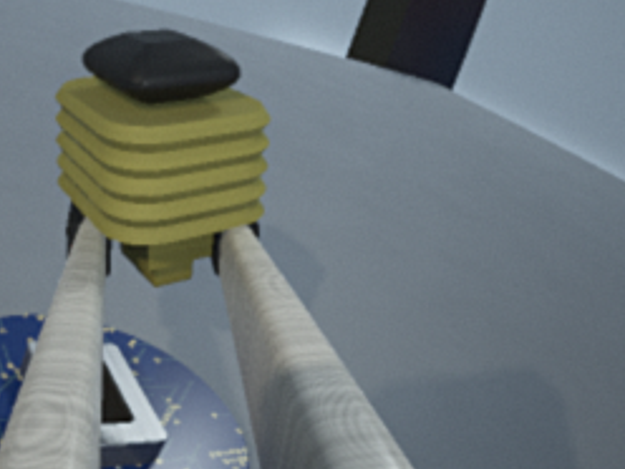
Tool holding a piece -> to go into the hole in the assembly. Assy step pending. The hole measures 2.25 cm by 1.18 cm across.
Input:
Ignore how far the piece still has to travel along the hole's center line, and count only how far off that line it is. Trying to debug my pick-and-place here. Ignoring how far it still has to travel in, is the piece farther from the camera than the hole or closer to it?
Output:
Farther

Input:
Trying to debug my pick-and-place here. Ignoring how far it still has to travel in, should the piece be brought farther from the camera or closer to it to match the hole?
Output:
Closer
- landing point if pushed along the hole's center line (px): (117, 354)
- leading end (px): (154, 264)
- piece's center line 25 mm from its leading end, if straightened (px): (189, 176)
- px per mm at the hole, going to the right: 4.1
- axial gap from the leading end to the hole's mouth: 29.8 mm

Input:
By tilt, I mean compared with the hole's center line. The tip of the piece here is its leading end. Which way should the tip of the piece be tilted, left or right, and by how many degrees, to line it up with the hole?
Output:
Left, 18 degrees

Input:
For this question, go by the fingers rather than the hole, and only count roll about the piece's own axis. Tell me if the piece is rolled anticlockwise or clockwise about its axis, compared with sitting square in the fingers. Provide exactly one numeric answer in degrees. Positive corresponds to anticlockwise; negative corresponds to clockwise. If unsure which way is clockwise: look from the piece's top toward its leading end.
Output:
23
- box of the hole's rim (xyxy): [59, 359, 133, 422]
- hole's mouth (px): (95, 389)
